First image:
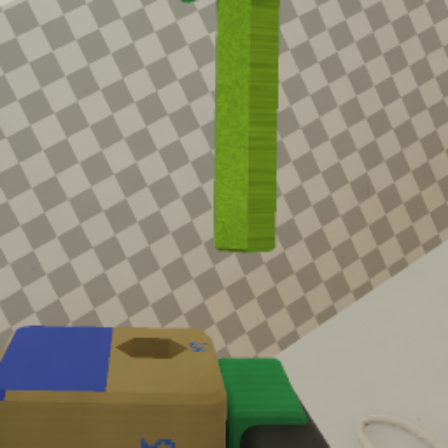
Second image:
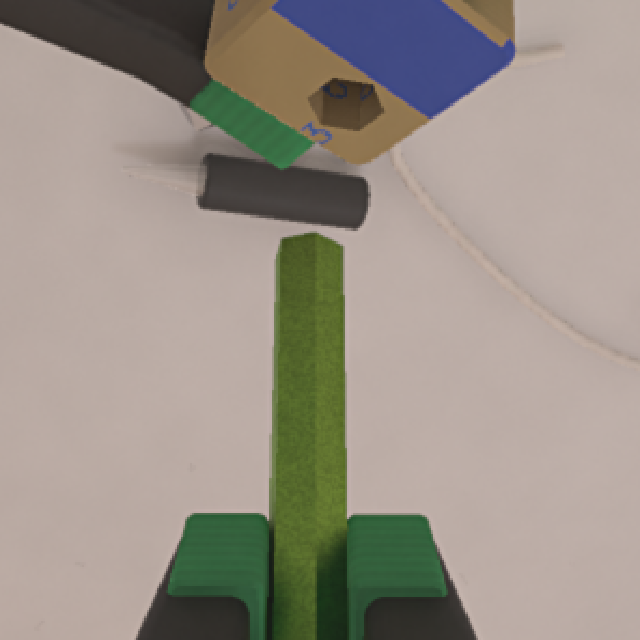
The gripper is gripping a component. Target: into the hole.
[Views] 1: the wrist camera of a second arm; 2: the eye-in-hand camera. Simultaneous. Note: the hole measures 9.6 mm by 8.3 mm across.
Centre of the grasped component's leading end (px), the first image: [243, 249]
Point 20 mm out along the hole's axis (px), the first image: [153, 197]
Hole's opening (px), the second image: [346, 105]
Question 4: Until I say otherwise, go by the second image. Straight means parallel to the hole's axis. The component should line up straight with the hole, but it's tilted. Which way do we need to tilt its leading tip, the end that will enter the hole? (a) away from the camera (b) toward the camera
a
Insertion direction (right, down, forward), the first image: [0.00, 0.99, 0.16]
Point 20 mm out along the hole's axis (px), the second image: [335, 236]
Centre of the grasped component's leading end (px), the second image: [309, 248]
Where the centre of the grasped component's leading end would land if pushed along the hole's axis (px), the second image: [316, 174]
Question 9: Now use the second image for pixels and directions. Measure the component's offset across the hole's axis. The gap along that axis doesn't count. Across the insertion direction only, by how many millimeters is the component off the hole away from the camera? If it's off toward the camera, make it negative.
+13 mm
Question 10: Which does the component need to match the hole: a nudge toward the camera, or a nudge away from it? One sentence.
It needs a nudge toward the camera.
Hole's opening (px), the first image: [151, 347]
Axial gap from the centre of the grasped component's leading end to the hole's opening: 12 mm
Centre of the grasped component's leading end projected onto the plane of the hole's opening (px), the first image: [240, 336]
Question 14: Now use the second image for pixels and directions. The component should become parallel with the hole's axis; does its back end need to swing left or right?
Left
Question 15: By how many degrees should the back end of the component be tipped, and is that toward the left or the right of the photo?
4°, toward the left.
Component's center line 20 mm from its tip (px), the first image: [245, 101]
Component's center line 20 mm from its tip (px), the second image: [308, 391]
